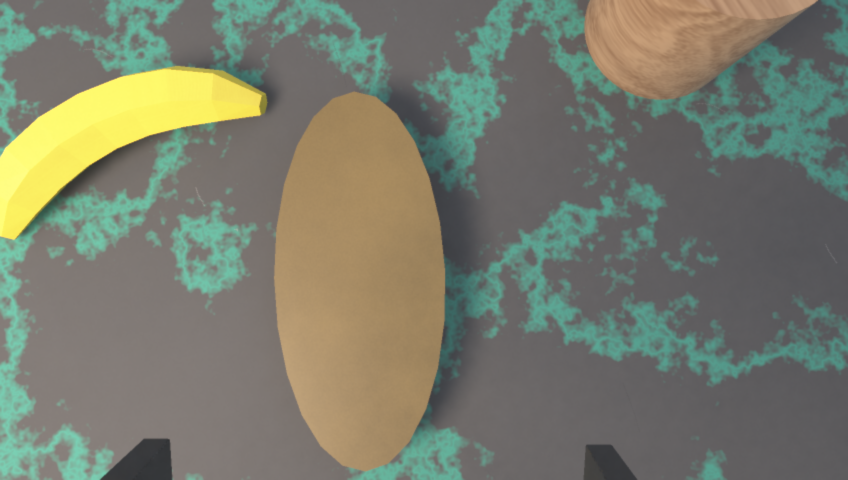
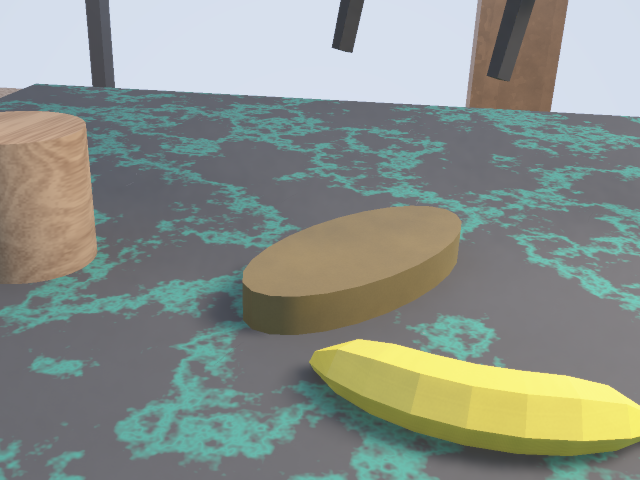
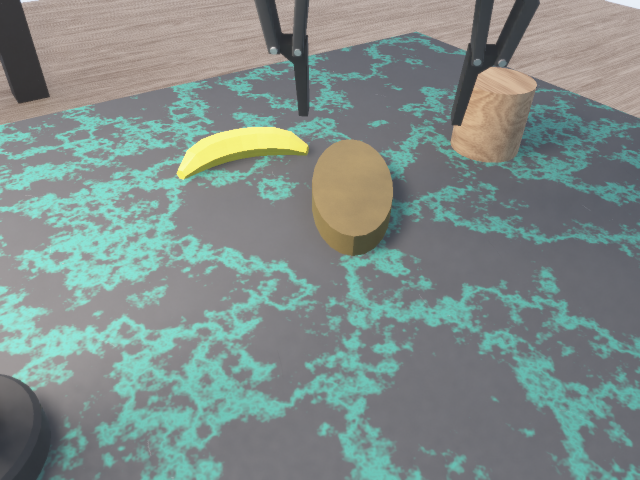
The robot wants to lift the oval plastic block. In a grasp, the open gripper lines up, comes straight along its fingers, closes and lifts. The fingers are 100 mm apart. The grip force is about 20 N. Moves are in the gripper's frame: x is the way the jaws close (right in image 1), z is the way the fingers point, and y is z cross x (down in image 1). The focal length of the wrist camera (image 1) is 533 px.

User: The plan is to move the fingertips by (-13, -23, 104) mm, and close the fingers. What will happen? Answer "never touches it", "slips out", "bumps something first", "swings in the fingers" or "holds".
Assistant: holds

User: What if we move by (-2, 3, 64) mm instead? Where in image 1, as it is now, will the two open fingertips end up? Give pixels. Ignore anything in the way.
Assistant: (250, 368) and (526, 372)

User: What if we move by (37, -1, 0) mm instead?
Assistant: (323, 460) and (736, 466)

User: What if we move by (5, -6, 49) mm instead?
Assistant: (254, 361) and (555, 366)

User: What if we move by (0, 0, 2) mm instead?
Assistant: (175, 457) and (581, 463)

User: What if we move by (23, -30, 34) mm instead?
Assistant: (295, 305) and (632, 310)
